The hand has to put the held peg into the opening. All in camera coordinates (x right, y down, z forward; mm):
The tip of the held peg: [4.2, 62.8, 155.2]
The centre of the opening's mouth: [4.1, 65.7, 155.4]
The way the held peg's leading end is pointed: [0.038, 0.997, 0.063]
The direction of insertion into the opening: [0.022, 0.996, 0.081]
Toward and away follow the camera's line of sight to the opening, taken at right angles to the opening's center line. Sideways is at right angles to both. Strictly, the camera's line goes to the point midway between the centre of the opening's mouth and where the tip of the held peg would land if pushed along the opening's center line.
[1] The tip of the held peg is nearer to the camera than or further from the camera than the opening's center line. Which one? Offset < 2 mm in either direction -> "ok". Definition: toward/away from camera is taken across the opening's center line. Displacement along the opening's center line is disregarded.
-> ok

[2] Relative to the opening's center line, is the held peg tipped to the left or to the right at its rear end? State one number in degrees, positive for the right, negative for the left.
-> -1

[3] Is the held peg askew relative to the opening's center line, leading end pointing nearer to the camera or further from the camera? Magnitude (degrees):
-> 1° nearer

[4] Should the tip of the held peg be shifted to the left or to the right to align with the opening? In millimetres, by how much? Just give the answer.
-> 0.2 mm left
